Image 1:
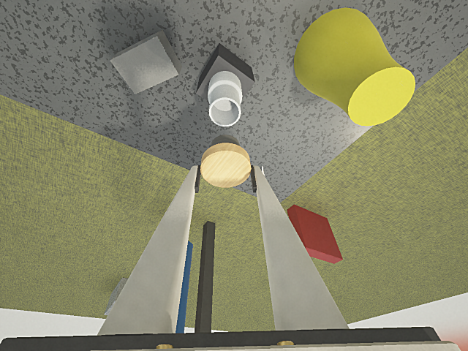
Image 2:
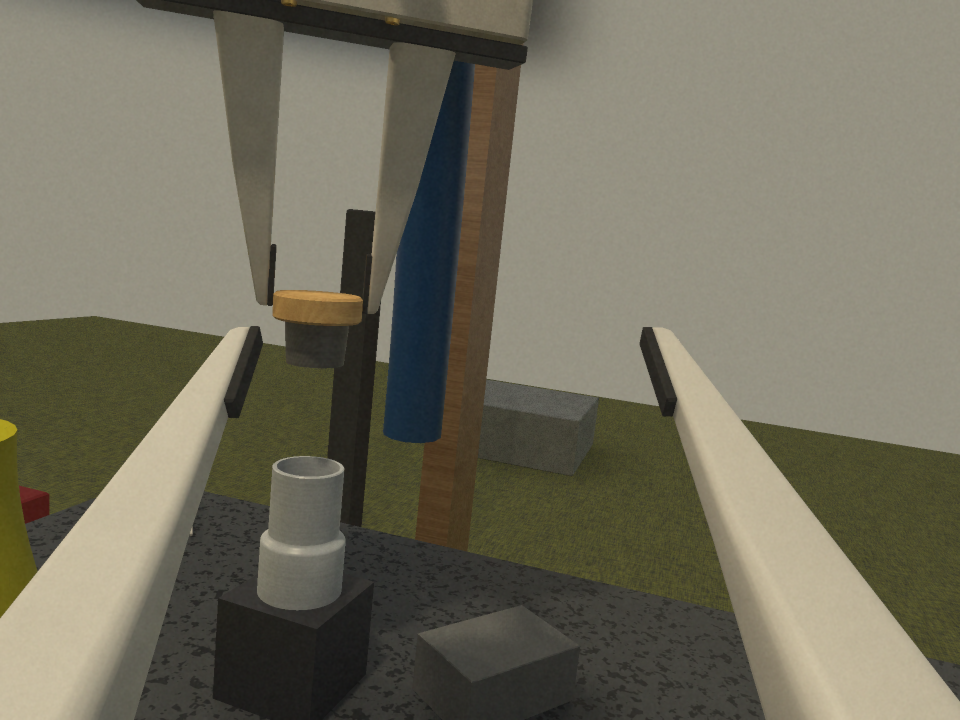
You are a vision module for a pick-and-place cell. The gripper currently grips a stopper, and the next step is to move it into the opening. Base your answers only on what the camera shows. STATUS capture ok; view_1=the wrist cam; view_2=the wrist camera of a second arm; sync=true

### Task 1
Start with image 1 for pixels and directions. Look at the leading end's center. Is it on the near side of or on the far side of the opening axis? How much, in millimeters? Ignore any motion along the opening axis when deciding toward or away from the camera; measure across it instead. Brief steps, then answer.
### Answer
Image 1: leading end at (225, 146), opening at (224, 113)
Image 2: leading end at (315, 362), opening at (308, 466)
Let g be the gap along the axis, d the offset away from image 1's camera, and s the offset to the right in image 1
s ≈ 0.4 mm
In image 1 it looks 24.6 mm out along the axis: 0.48 g + 0.88 d = 24.6
In image 2 it looks 40.0 mm out along the axis: 0.95 g + 0.31 d - 0.01 s = 40.0
Solving: g = 40.1 mm, d = 6.1 mm
Final answer: 6.1 mm to the far side
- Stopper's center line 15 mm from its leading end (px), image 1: (225, 160)
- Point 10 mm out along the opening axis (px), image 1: (224, 119)
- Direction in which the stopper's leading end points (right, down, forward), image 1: [-0.04, -0.70, 0.71]
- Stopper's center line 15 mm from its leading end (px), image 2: (317, 324)
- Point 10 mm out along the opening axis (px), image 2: (310, 441)
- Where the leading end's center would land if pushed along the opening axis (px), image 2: (307, 461)
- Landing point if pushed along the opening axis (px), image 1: (225, 119)
